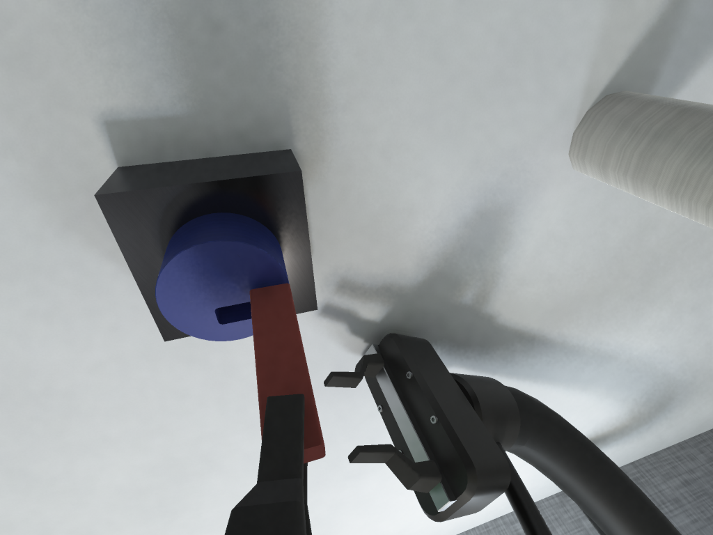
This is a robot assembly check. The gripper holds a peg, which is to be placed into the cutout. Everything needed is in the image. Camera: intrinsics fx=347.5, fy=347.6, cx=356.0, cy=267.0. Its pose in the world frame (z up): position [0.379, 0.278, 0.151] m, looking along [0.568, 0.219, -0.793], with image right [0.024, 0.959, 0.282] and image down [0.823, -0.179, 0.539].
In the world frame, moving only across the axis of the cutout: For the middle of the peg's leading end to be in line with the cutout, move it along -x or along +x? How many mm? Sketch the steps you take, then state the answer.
Move right ≈ -14.7 mm, along [0.12, 0.99, 0.00]
Move farther from the camera ≈ 11.0 mm, along [0.99, -0.12, 0.00]
x: -14.7 × 0.12 + 11.0 × 0.99 = 9.1 mm
Answer: +x, 9.1 mm
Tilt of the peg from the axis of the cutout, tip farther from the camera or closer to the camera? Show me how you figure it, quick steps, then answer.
Tip at [271, 293]
30 mm back along its center line: [278, 346]
If it were straight, that would be at [278, 342]
The difference has a component of 4.9 px farther from the camera
At about 1.93 px/mm, that's 4.9 / 1.93 = 2.5 mm
Its back end leans asin(2.5 / 30) = 5° that way, so its tip points closer to the camera
Answer: closer
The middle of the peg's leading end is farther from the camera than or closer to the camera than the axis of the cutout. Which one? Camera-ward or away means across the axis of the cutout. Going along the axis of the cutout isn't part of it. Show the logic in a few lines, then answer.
Tip at [271, 293], cutout at [237, 312]
Gap along the axis ≈ 2.6 mm
Pushed straight in, it lands at [270, 290]
Its miss has a component of 19.3 px closer to the camera
Scale that way ≈ 1.76 px/mm
Offset = 19.3 / 1.76 = 11.0 mm
Answer: closer
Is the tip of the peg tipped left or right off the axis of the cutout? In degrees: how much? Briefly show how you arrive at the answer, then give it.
Tip at [271, 293]
30 mm back along its center line: [278, 346]
If it were straight, that would be at [278, 342]
The difference has a component of 0.8 px right
At about 2.76 px/mm, that's 0.8 / 2.76 = 0.3 mm
Its back end leans asin(0.3 / 30) = 1° that way, so its tip points left
Answer: left, 1°
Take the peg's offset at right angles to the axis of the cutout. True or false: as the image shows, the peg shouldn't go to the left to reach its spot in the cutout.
False
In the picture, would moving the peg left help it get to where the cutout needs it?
Yes
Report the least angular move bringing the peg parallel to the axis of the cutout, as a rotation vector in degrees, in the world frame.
[0, -5, 0]
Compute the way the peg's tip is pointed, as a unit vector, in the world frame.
[-0.09, 0.00, -1.00]
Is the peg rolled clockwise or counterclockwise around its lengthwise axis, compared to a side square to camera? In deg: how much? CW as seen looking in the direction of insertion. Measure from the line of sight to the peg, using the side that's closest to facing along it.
counterclockwise, 2°
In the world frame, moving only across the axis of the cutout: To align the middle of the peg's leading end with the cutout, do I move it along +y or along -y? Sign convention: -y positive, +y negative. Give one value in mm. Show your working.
Move right ≈ -14.7 mm, along [0.12, 0.99, 0.00]
Move farther from the camera ≈ 11.0 mm, along [0.99, -0.12, 0.00]
y: -14.7 × 0.99 + 11.0 × -0.12 = -15.9 mm
Answer: +15.9
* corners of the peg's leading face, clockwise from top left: [248, 289], [289, 282], [291, 297], [252, 304]
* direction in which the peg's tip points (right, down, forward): [-0.28, -0.61, 0.74]
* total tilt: 5°
